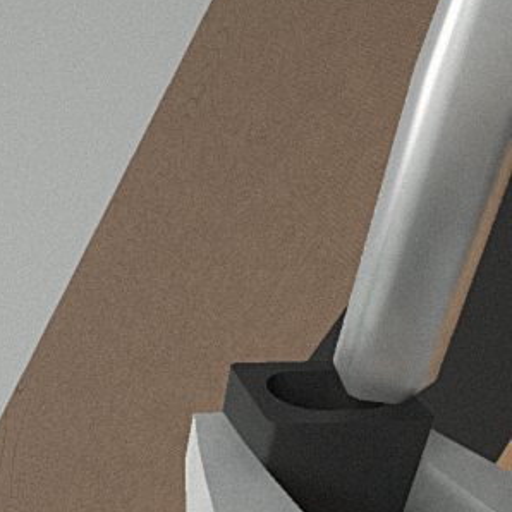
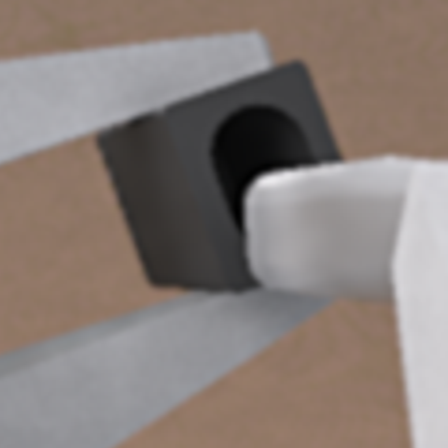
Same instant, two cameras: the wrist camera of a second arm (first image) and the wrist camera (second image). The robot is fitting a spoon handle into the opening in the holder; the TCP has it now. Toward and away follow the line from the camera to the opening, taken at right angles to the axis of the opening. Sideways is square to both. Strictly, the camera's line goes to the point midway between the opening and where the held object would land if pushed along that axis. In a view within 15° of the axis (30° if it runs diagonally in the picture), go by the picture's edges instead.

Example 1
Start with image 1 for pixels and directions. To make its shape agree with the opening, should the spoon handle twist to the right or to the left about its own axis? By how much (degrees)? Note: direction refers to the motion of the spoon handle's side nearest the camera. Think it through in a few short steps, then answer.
Across its leading end, its midline runs from (346, 389) to (405, 396)
Matched to the opening, that would run from (348, 393) to (402, 392)
So it's rolled about 17° to the left
=> right, 17°
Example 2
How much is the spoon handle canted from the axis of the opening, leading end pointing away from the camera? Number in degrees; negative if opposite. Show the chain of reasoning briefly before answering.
Leading end at (375, 393)
30 mm back along its center line: (445, 174)
If it were straight, that would be at (439, 170)
The difference has a component of 2.6 px nearer to the camera
At about 2.0 px/mm, that's 2.6 / 2.0 = 1.3 mm
Its back end leans asin(1.3 / 30) = 2° that way, so its leading end points further from the camera
=> 2
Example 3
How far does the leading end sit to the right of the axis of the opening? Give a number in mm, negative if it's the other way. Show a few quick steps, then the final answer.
Leading end at (375, 393), opening at (326, 389)
Gap along the axis ≈ 0.3 mm
Pushed straight in, it lands at (375, 394)
Its miss has a component of 48.4 px to the right
Scale that way ≈ 8.11 px/mm
Offset = 48.4 / 8.11 = 6.0 mm
=> 6.0
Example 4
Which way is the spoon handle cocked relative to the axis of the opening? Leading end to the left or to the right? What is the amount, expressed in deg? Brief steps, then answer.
Leading end at (375, 393)
30 mm back along its center line: (445, 174)
If it were straight, that would be at (439, 170)
The difference has a component of 6.8 px to the right
At about 9.84 px/mm, that's 6.8 / 9.84 = 0.7 mm
Its back end leans asin(0.7 / 30) = 1° that way, so its leading end points to the left
=> left, 1°
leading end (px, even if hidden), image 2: (273, 232)
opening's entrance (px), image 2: (268, 176)
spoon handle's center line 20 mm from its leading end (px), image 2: (324, 232)
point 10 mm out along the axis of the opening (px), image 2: (296, 171)
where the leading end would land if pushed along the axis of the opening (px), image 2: (272, 232)
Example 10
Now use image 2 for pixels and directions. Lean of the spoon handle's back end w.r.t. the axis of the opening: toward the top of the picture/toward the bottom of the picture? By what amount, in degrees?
down, 1°
